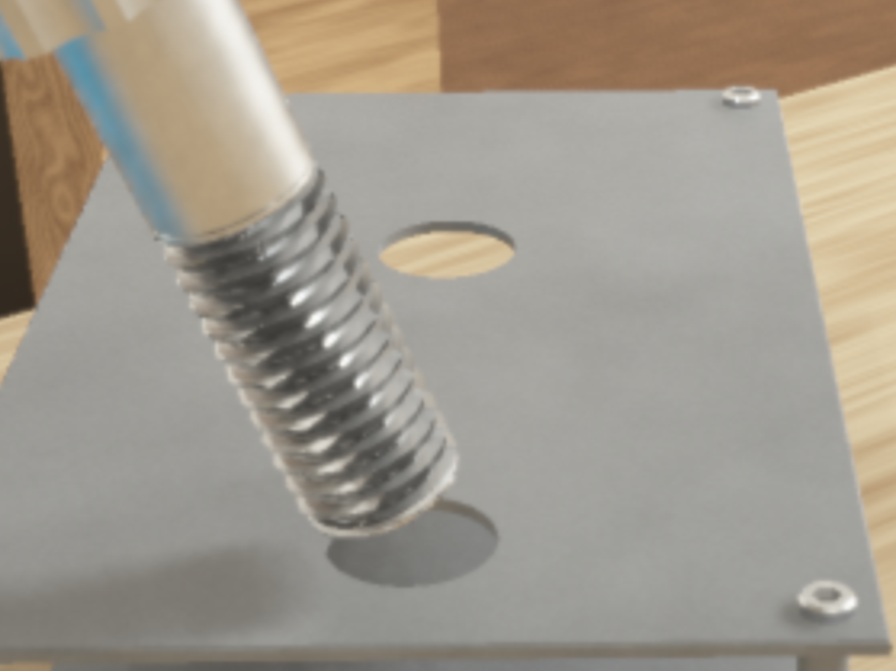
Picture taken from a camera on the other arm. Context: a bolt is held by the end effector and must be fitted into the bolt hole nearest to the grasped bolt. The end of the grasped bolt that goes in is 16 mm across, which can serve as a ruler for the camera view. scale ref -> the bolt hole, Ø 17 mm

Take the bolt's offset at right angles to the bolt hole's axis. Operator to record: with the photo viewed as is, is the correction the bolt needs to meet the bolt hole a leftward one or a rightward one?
Rightward
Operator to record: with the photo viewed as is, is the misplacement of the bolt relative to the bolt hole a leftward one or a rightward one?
Leftward
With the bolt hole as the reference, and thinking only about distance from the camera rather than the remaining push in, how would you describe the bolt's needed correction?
Further from the camera
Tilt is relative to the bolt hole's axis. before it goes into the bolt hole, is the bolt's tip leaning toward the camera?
no
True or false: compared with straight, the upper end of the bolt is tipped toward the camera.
True
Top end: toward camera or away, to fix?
away
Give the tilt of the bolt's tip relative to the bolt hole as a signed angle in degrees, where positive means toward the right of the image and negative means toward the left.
+20°
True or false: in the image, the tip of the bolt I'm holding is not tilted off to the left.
True
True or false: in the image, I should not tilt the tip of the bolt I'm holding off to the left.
False
